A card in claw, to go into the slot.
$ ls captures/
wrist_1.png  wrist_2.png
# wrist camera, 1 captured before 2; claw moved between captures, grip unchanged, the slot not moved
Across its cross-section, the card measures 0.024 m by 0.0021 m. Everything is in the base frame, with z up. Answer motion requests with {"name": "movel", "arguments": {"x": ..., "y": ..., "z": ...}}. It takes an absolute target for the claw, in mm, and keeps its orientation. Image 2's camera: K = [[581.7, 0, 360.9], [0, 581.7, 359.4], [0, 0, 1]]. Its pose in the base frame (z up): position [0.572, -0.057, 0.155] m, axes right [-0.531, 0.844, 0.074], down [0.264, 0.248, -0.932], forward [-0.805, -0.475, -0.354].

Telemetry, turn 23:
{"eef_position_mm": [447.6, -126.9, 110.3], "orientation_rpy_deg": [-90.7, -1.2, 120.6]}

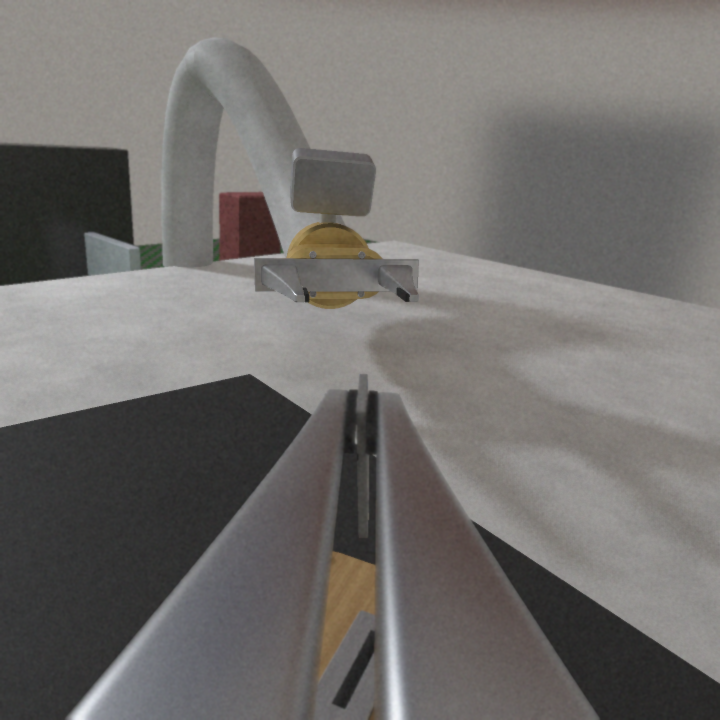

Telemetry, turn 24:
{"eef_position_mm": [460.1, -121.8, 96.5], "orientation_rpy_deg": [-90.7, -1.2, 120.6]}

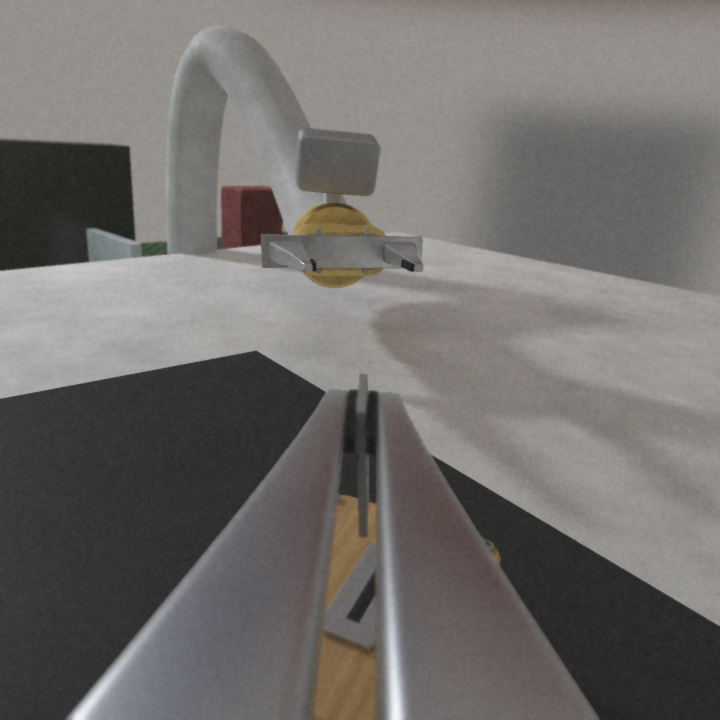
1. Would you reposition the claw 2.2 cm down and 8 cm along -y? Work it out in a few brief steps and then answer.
Now at [460.1, -121.8, 96.5]
Move by [0.0, -80.0, -22.0]
x: 460.1 + 0.0 = 460.1
y: -121.8 - 80.0 = -201.8
z: 96.5 - 22.0 = 74.5
So: {"name": "movel", "arguments": {"x": 460.1, "y": -201.8, "z": 74.5}}
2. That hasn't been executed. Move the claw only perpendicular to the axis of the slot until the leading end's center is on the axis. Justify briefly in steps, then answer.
Now at [460.1, -121.8, 96.5]
Move by [-5.2, 1.5, 0.0]
x: 460.1 - 5.2 = 454.9
y: -121.8 + 1.5 = -120.3
z: 96.5 + 0.0 = 96.5
So: {"name": "movel", "arguments": {"x": 454.9, "y": -120.3, "z": 96.5}}
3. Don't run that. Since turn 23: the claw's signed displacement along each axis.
[12.5, 5.1, -13.8]
